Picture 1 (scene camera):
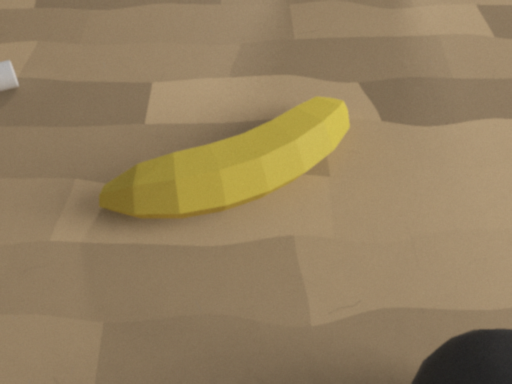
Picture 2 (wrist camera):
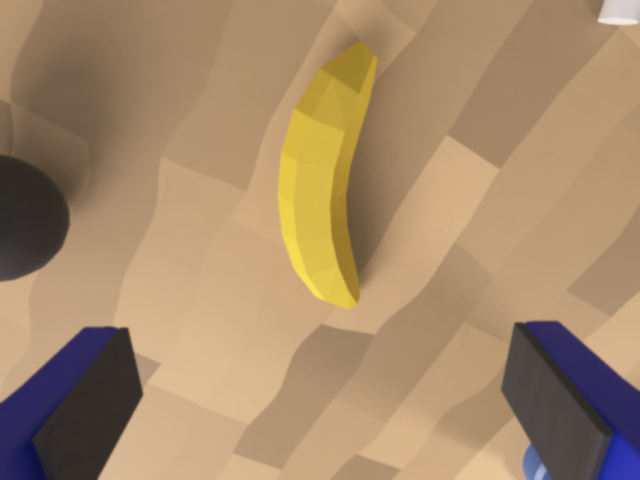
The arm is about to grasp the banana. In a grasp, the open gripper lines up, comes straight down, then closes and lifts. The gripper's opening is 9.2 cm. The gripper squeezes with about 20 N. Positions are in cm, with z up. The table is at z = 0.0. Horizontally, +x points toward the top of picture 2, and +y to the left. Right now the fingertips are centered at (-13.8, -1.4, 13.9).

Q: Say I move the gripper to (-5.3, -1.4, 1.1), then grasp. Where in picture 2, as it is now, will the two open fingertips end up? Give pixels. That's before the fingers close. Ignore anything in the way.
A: (220, 27) and (420, 25)

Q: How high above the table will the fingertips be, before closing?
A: 1.1 cm

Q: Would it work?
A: No.

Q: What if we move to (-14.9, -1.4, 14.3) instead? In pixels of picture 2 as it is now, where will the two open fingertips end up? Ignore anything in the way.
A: (141, 404) and (506, 400)

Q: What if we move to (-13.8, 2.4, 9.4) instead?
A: (81, 277) and (343, 274)

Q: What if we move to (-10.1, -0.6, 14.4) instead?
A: (61, 228) and (513, 222)

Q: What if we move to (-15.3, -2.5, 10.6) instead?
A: (218, 332) and (489, 329)

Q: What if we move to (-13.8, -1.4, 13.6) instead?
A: (142, 353) and (501, 349)

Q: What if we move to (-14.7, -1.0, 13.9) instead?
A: (129, 386) and (487, 382)
